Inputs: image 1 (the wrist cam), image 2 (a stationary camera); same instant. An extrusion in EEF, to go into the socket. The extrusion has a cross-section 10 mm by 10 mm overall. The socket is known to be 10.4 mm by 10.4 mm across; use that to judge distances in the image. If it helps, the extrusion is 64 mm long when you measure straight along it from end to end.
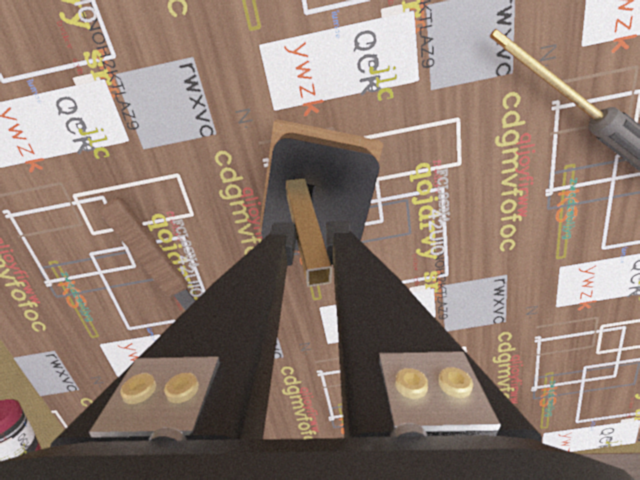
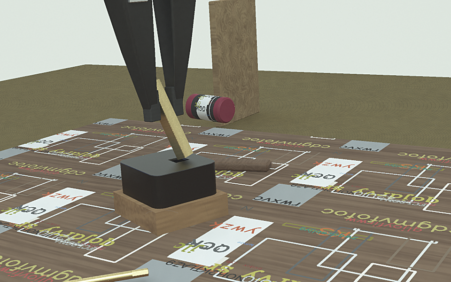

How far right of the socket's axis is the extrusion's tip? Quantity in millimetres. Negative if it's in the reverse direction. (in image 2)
5.5
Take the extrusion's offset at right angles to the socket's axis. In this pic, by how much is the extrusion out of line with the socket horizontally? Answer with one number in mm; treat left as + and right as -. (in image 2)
-5.5 mm
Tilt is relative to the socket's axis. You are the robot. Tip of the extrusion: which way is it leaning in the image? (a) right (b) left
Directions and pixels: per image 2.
a
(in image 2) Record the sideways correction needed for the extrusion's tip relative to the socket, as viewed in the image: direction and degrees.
Left, 20°
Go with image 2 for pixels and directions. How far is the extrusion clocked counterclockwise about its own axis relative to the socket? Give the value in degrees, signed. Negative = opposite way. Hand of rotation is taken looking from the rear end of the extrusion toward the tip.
13
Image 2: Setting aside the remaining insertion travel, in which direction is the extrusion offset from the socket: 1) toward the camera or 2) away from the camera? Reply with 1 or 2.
1
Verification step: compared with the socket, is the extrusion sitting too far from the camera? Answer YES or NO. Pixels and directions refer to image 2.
NO
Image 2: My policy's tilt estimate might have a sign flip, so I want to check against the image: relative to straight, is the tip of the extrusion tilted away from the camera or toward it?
The tip is tilted toward the camera.
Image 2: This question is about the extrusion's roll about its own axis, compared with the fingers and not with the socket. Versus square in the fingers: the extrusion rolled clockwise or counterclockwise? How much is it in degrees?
Clockwise, 2°
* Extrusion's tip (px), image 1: (295, 187)
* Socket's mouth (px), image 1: (302, 194)
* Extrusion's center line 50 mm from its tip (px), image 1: (312, 252)
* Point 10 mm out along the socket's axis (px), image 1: (301, 200)
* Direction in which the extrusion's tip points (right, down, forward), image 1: [-0.20, -0.66, 0.73]
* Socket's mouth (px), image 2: (178, 159)
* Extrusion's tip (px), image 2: (185, 156)
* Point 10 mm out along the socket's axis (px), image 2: (177, 147)
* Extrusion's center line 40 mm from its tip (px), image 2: (164, 110)
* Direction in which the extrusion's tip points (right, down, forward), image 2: [0.40, 0.90, 0.14]
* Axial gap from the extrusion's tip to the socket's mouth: 2.5 mm
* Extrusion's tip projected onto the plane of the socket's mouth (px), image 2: (185, 159)
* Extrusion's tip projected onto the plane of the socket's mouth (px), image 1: (295, 186)
